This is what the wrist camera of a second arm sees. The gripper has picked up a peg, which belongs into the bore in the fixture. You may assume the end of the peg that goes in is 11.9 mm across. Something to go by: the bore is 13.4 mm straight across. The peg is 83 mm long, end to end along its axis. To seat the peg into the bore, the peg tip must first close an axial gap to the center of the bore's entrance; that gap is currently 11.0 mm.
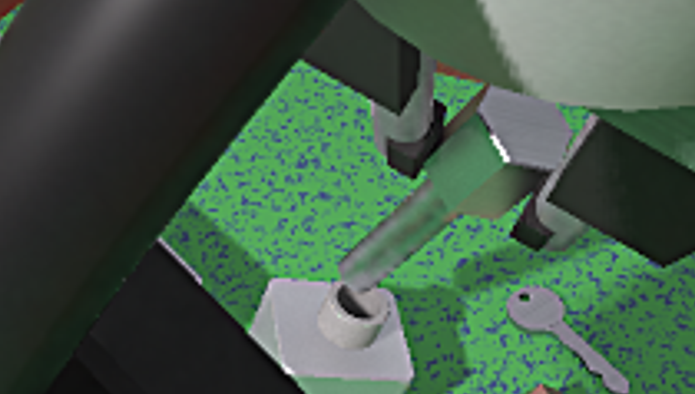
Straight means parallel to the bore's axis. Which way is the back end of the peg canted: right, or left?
It's canted right.

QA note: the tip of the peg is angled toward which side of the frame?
Left

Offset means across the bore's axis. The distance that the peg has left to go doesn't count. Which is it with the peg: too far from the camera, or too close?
Too close to the camera, 2.4 mm.

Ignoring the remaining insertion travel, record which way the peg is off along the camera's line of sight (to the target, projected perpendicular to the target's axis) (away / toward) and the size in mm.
Toward, 2.4 mm

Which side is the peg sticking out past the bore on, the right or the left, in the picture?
left

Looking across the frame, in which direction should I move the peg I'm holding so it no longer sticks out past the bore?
To the right.

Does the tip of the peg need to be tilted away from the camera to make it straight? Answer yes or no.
no

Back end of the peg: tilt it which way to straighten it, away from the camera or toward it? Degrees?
Away from the camera, 15°
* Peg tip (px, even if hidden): (356, 273)
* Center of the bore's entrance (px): (359, 301)
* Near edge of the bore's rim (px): (352, 316)
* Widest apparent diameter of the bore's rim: 47 px
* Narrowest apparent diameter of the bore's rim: 32 px
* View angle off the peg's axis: 35 degrees
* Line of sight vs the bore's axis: 47 degrees
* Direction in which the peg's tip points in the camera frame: [-0.46, 0.38, 0.80]
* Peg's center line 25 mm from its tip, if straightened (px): (387, 208)
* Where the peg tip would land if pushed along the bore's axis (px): (343, 300)
